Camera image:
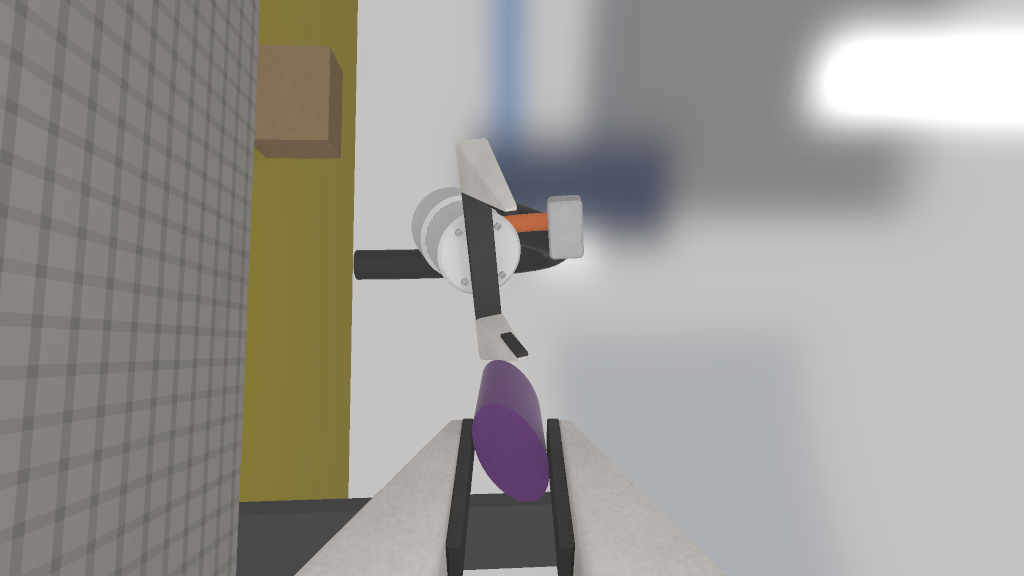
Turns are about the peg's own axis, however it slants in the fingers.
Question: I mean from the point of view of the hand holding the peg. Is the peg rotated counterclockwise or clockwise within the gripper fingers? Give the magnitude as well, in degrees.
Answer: counterclockwise, 28°
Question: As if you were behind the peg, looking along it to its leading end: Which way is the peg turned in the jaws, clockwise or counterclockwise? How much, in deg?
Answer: counterclockwise, 28°
